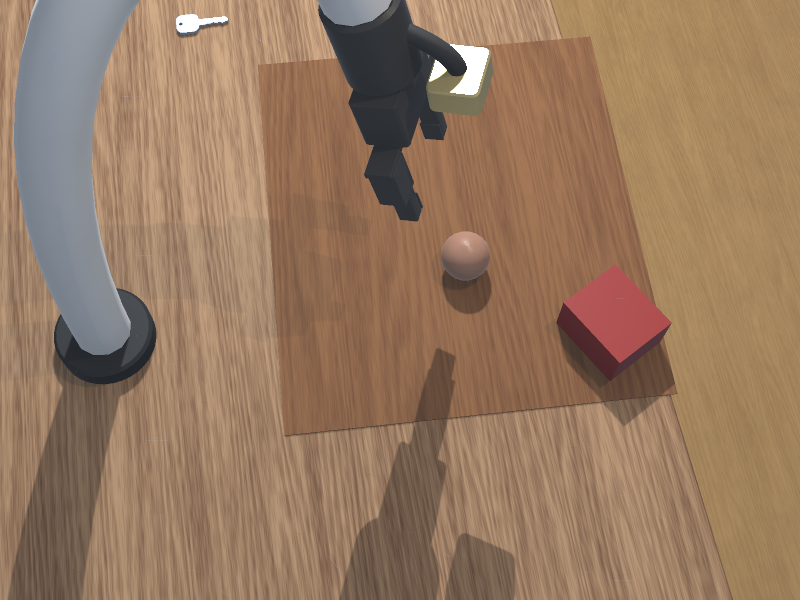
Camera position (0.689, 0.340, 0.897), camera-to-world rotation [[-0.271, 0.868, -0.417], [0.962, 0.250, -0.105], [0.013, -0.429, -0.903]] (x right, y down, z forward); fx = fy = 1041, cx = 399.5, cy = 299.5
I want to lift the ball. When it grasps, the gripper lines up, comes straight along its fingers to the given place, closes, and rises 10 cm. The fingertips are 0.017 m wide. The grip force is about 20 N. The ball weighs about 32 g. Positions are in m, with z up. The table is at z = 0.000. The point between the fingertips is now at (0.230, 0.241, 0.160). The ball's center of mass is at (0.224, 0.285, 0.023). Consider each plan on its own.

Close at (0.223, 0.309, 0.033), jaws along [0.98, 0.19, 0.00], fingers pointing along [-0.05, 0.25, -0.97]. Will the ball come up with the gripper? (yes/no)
no

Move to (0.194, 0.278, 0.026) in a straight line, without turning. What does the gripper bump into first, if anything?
The ball

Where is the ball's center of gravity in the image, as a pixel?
(465, 255)

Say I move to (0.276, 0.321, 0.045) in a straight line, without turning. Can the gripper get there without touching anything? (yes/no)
yes

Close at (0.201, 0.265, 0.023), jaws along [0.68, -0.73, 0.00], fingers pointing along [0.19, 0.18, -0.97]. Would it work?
No.

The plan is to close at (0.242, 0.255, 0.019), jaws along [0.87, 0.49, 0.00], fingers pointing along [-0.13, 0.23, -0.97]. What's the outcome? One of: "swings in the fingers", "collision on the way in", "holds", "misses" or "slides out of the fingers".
misses
